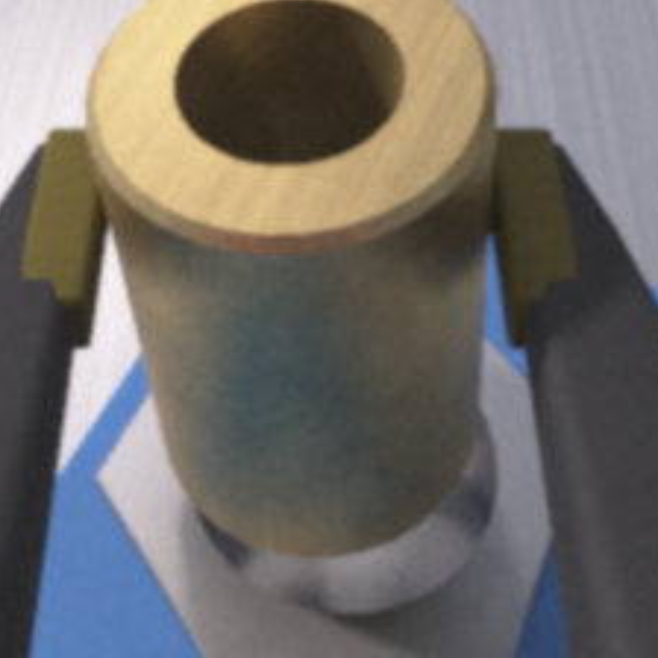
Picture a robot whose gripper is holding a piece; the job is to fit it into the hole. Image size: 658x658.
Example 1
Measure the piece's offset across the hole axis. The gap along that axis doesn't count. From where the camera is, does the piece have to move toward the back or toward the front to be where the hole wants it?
front
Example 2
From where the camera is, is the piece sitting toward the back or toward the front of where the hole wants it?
back
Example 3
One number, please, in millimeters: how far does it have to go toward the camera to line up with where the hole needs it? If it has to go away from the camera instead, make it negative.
+0.7 mm
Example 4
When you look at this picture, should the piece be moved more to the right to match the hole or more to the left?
right
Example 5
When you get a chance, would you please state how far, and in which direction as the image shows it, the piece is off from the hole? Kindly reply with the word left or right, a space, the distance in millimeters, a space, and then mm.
left 3.2 mm
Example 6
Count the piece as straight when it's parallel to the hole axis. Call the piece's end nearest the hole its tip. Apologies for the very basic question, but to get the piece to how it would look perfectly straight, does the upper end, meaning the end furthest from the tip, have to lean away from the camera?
Yes
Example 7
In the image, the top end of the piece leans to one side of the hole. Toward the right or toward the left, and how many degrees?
Toward the left, 3.3°
